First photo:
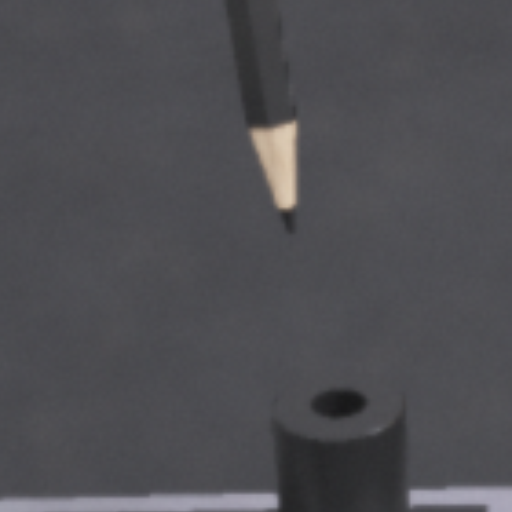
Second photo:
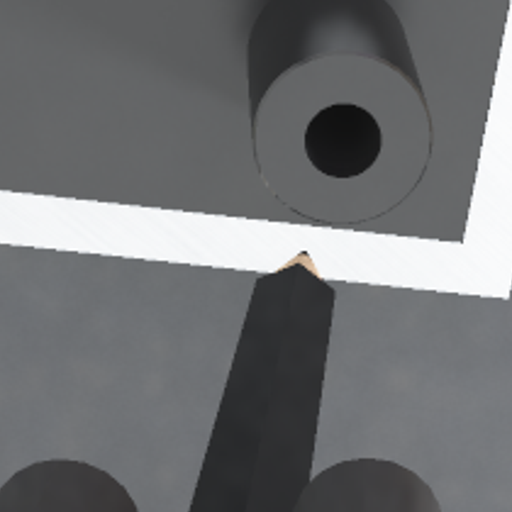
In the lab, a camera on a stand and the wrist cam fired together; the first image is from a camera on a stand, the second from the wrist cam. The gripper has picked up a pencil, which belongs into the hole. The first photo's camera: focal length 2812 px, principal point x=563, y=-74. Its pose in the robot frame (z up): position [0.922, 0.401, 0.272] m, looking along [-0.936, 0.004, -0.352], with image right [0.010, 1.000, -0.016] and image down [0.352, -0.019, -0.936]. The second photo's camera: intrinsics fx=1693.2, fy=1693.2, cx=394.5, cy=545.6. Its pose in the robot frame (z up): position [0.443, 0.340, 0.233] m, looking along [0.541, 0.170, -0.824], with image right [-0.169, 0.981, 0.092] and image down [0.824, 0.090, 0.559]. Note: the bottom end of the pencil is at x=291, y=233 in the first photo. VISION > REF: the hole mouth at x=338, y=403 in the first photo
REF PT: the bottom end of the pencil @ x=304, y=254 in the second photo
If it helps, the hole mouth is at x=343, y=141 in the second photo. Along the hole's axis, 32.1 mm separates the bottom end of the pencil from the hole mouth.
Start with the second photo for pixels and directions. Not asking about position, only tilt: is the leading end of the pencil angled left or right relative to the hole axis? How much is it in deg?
4° right

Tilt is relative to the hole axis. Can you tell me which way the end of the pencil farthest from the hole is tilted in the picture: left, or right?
Left

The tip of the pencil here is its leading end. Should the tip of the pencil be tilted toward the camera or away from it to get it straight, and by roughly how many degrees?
Toward the camera, 10°

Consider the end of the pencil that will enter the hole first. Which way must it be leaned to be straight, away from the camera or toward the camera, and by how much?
Toward the camera, 10°
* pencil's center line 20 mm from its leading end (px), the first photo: x=270, y=114
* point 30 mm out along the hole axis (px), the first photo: x=330, y=240
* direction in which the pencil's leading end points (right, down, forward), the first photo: [0.14, 0.97, 0.21]
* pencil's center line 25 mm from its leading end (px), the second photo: x=289, y=326
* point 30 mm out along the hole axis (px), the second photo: x=361, y=242
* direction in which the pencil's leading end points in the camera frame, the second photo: [0.01, -0.42, 0.91]
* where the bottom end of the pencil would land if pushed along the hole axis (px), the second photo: x=291, y=144
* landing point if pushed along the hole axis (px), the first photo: x=300, y=408

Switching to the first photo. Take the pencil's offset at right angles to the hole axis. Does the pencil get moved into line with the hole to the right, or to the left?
right

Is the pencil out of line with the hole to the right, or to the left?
left
